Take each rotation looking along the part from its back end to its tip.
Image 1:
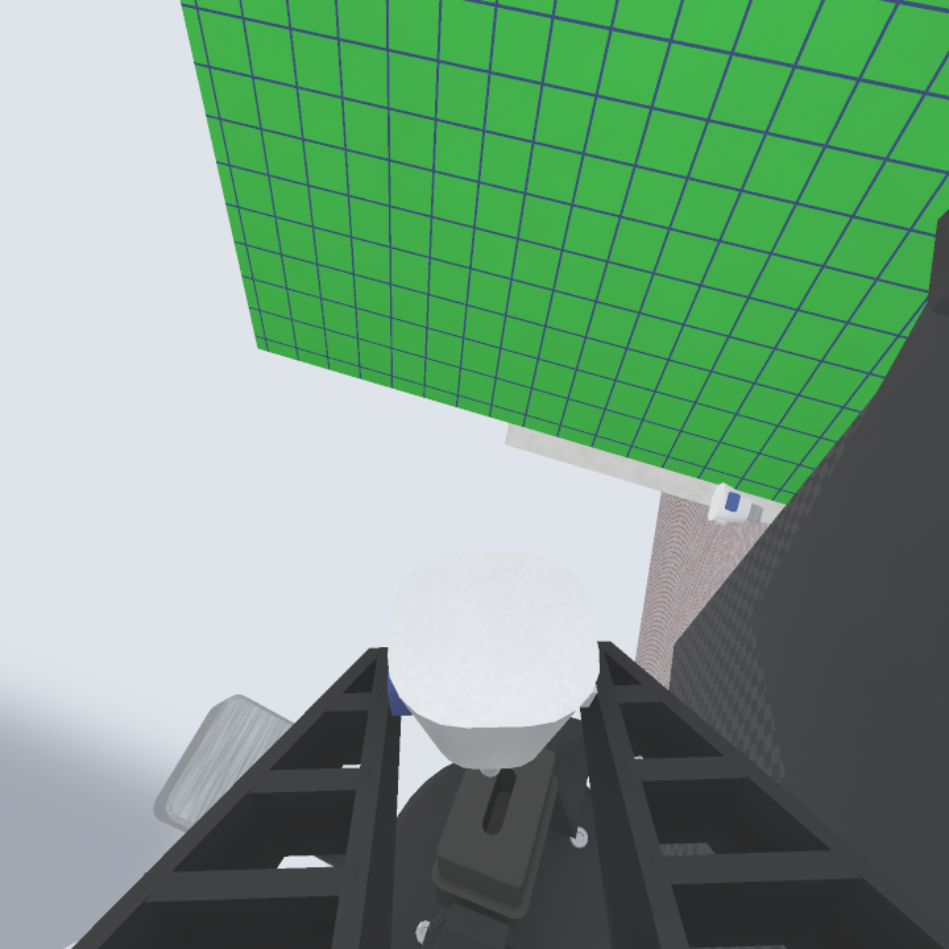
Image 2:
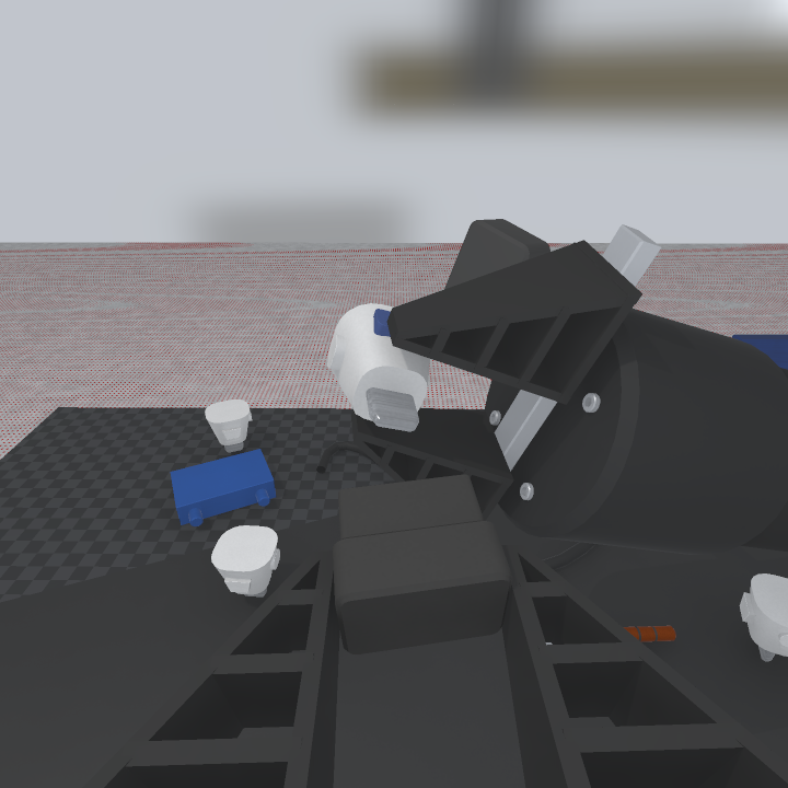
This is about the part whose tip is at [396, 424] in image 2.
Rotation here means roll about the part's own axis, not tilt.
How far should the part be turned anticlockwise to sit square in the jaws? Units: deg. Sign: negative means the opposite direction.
0.0
